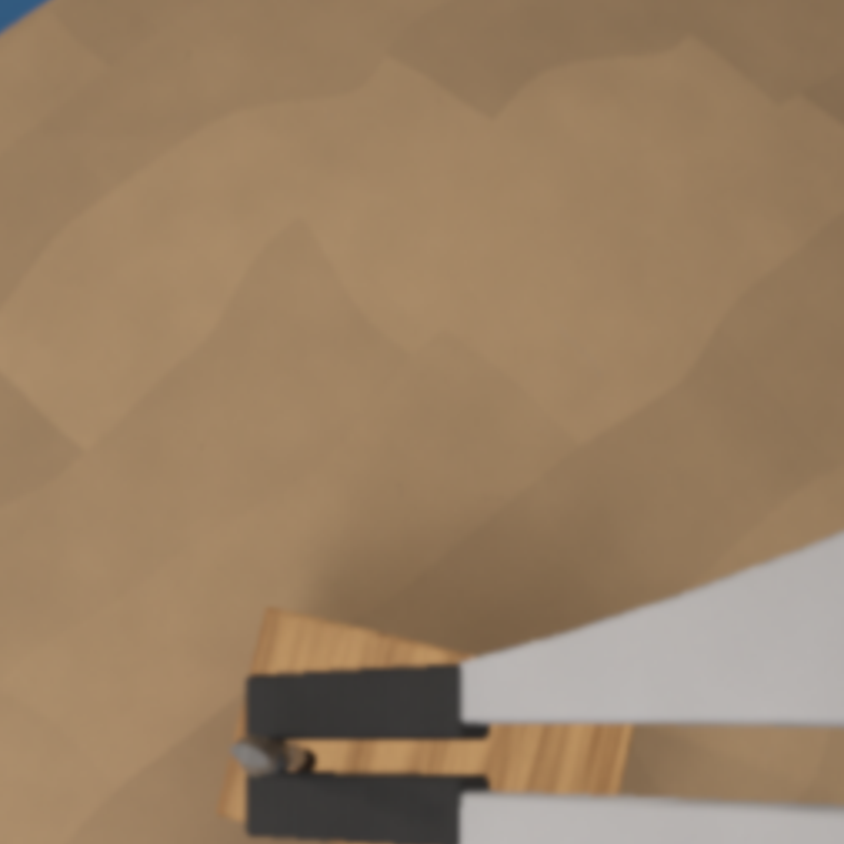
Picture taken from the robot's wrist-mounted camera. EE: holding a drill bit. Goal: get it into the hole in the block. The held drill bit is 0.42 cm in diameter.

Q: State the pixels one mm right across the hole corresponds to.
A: 5.5
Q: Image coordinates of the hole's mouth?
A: [305, 760]
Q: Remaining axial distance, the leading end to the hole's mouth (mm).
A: Hard to tell when looking along the axis: about 13 to 32 mm. A look from the side would settle it.
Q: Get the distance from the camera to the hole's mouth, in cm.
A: 17.2 cm
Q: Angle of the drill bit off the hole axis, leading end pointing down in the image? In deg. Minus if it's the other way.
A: 0
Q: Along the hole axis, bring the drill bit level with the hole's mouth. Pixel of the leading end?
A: [302, 755]
